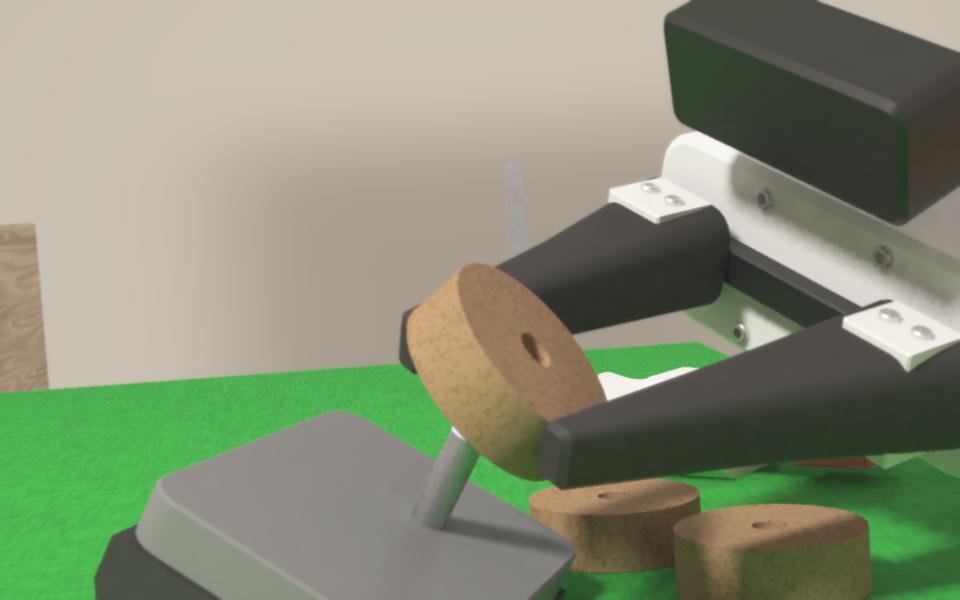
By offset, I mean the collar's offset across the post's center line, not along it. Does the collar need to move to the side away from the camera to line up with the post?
Yes
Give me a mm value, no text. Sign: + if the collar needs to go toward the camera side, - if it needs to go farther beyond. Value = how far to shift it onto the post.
-10
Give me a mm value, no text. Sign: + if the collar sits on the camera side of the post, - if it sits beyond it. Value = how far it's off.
10
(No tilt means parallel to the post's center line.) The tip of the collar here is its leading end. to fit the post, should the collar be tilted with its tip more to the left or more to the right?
right
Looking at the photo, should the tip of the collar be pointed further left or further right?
It should be pointed further right.
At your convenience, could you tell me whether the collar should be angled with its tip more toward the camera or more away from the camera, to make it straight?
Toward
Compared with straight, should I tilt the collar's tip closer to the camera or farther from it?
Closer to the camera.
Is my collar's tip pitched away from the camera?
Yes.
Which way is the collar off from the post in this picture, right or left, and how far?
Left, 1 mm
